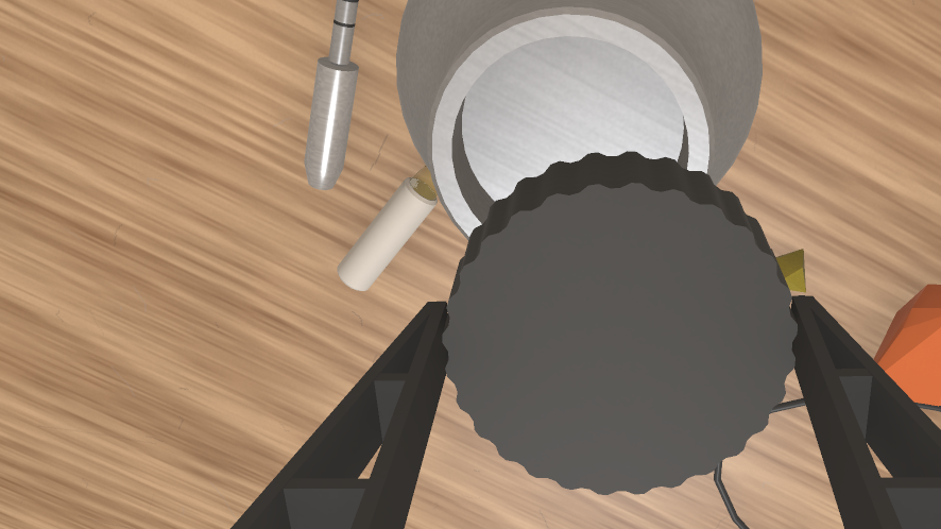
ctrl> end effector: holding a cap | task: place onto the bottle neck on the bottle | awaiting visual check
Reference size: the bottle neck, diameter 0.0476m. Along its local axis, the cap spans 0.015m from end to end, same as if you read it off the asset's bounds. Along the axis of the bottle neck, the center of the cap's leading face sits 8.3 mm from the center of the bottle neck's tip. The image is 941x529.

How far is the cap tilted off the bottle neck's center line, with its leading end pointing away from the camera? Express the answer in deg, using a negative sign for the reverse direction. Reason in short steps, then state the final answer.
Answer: If it were straight, the cap would be seen about 28° from end-on
It's seen about 26° from end-on
Its back end leans 28 - 26 = 2° toward the camera, so its leading end points away from the camera
Answer: 2
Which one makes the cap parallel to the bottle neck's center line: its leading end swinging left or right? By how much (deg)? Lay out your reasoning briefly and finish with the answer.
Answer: Leading end at (615, 308)
10 mm back along its center line: (617, 335)
If it were straight, that would be at (616, 337)
The difference has a component of 1.3 px right
At about 6.31 px/mm, that's 1.3 / 6.31 = 0.2 mm
Its back end leans asin(0.2 / 10) = 1° that way, so its leading end points left
Answer: Right, 1°
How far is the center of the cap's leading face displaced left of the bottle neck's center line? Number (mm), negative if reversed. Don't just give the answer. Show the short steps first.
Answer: Leading end at (615, 308), bottle neck at (569, 155)
Gap along the axis ≈ 8.3 mm
Pushed straight on, it lands at (615, 285)
Its miss has a component of 50.3 px right
Scale that way ≈ 5.9 px/mm
Offset = 50.3 / 5.9 = 8.5 mm
Answer: -8.5
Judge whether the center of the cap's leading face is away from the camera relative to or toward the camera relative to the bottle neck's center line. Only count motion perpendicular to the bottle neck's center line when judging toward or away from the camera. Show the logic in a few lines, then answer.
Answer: Leading end at (615, 308), bottle neck at (569, 155)
Gap along the axis ≈ 8.3 mm
Pushed straight on, it lands at (615, 285)
Its miss has a component of 128.6 px away from the camera
Scale that way ≈ 5.43 px/mm
Offset = 128.6 / 5.43 = 23.7 mm
Answer: Away
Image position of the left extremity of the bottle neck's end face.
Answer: (432, 152)
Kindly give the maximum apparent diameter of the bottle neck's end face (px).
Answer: 277 px
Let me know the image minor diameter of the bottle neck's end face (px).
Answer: 263 px
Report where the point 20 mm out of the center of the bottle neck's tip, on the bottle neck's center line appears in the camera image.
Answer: (564, 201)
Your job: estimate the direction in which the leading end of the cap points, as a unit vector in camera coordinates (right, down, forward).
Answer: [0.04, -0.44, 0.90]
